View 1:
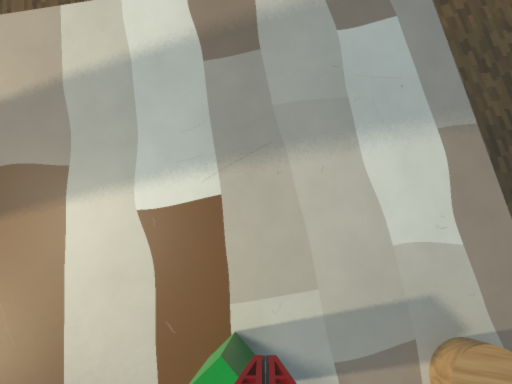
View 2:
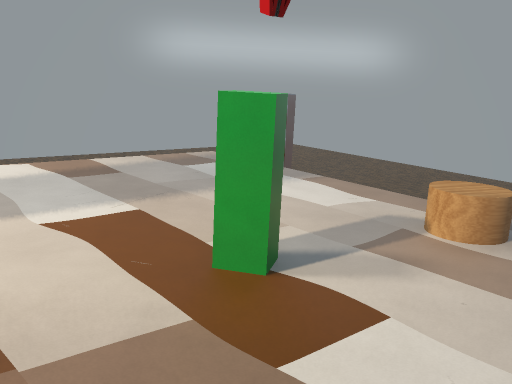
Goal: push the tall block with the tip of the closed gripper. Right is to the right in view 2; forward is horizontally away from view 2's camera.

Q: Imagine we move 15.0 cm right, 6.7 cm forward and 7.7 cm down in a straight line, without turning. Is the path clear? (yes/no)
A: yes
